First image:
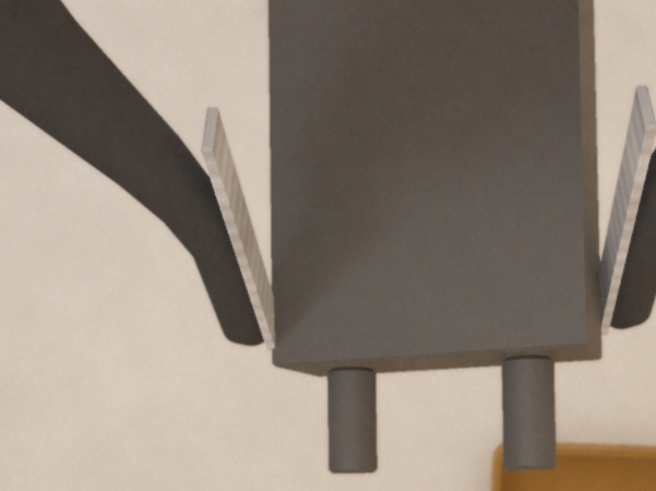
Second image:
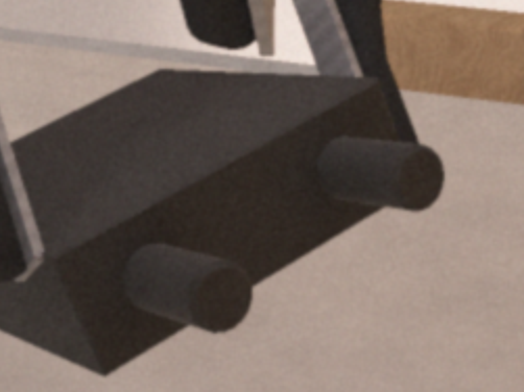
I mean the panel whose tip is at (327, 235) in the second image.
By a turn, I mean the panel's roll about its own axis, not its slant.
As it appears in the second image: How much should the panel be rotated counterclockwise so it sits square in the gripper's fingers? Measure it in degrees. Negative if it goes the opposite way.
-18
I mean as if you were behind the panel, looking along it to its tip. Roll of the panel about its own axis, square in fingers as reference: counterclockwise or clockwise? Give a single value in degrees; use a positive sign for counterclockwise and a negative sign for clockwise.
-18
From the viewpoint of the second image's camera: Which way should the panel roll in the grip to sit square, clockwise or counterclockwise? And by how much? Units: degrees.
clockwise, 18°
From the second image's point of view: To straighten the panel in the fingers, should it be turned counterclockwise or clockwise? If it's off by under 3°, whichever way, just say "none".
clockwise
